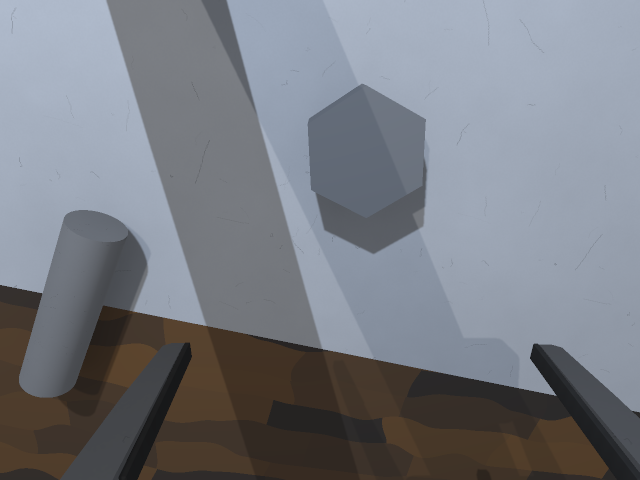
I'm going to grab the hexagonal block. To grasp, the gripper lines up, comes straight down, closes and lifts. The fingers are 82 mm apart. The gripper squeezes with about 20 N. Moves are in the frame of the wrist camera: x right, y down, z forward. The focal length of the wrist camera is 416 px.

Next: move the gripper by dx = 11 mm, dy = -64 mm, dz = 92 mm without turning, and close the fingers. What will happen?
It's held firmly, and lifts cleanly.
